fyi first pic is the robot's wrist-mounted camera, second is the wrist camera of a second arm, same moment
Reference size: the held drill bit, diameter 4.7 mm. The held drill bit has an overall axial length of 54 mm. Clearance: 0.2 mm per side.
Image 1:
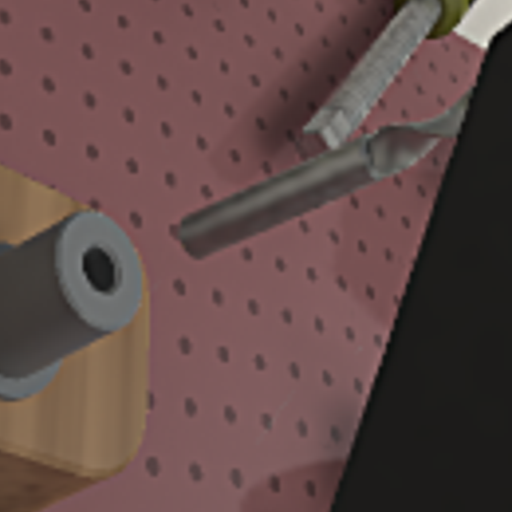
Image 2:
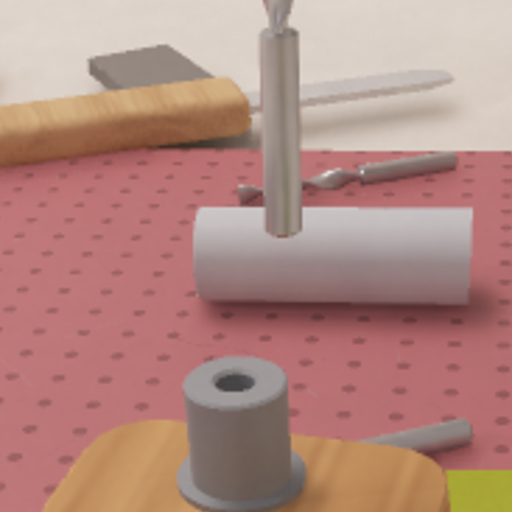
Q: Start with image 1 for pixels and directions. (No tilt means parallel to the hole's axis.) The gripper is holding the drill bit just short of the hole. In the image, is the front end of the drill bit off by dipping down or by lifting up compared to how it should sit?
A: up
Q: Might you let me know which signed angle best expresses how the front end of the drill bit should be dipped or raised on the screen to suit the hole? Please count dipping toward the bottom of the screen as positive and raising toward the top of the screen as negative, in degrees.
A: +3.5°
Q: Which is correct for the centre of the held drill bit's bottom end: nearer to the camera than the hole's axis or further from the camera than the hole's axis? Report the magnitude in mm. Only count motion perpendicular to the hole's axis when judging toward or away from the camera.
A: 8 mm nearer
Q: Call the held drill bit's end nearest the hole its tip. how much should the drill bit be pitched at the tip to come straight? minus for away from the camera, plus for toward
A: +2.1°
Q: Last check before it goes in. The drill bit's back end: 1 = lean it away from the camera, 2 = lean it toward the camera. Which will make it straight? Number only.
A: 1
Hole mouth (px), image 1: (102, 267)
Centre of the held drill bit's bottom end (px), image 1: (190, 238)
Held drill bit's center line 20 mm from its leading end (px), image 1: (343, 170)
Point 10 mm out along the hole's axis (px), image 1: (168, 231)
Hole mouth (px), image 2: (235, 380)
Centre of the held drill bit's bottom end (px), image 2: (283, 232)
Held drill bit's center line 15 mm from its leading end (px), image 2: (280, 110)
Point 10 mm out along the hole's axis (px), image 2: (230, 310)
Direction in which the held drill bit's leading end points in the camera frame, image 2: [0.04, 0.85, 0.52]
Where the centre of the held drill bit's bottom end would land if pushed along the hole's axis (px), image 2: (288, 360)
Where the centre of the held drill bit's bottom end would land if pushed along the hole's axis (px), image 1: (63, 307)
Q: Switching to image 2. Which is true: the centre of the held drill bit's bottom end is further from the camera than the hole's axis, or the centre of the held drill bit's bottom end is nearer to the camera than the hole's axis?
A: Further
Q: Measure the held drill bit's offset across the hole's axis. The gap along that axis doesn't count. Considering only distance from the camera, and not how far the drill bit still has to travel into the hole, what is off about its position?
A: It is too far from the camera
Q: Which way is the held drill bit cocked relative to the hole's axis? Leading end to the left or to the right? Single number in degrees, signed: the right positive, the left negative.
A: -0.8
